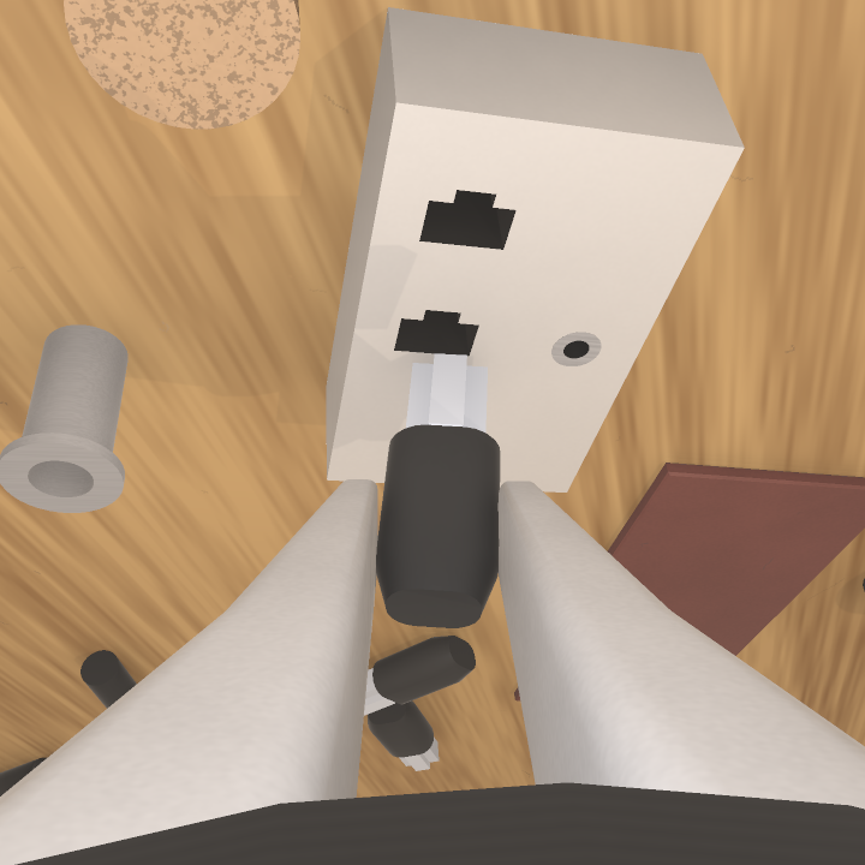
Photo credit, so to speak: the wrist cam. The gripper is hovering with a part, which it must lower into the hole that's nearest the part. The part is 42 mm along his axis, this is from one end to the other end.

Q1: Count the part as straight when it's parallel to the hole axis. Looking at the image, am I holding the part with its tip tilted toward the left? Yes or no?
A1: No
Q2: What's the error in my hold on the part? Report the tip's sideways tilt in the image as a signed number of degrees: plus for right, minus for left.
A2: 7°
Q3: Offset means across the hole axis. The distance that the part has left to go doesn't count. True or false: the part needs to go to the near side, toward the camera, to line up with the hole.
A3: True
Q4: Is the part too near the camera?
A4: No
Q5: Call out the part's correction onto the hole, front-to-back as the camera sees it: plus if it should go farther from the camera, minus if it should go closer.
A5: -6.3 mm
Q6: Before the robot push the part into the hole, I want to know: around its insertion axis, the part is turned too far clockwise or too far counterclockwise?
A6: Too far counterclockwise
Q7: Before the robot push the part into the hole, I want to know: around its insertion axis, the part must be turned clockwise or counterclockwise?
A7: Clockwise
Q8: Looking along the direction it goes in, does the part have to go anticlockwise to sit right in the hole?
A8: No
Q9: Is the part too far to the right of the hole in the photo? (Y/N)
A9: Y
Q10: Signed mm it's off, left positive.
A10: -1.4 mm
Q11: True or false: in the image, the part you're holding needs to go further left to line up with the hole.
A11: True
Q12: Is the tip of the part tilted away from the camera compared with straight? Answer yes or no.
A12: yes
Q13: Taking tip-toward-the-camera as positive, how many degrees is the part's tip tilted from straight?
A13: -5 degrees
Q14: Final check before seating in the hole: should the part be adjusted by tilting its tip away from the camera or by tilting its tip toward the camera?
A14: It should be adjusted by tilting its tip 5° toward the camera.
